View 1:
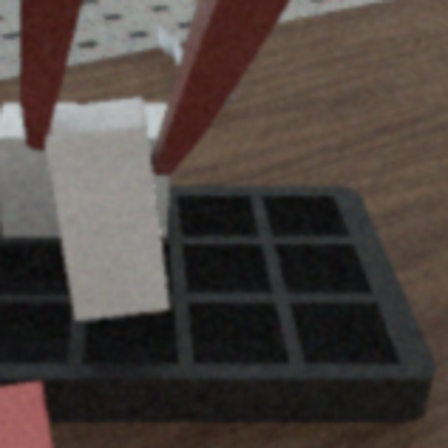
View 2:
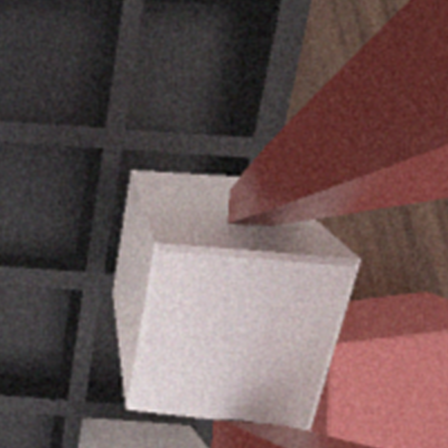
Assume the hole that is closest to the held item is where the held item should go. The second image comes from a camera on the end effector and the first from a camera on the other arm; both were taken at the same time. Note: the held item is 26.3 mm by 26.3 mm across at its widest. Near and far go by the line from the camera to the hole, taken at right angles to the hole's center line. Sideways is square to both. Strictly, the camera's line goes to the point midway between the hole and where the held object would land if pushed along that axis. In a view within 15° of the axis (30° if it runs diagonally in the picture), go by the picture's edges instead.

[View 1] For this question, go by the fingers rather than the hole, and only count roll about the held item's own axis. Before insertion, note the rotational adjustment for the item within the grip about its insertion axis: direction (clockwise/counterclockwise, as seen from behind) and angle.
Counterclockwise, 3.5°
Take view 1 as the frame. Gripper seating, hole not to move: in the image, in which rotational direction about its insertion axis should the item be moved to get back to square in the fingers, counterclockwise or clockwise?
Counterclockwise
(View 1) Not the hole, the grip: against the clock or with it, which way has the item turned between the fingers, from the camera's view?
with
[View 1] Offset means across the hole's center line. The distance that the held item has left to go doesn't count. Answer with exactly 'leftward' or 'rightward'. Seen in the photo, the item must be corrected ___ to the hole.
rightward
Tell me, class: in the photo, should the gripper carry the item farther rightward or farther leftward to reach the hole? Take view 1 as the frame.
It should carry it farther rightward.
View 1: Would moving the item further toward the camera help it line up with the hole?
Yes
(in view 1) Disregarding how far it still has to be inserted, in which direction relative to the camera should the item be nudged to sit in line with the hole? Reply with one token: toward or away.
toward
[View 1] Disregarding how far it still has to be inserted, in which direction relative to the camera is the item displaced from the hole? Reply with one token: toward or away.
away
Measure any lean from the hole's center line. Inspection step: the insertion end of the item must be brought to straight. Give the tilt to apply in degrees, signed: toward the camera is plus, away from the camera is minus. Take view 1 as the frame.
-8.8°
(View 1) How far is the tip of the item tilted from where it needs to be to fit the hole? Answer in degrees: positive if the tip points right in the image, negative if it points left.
+7.1°
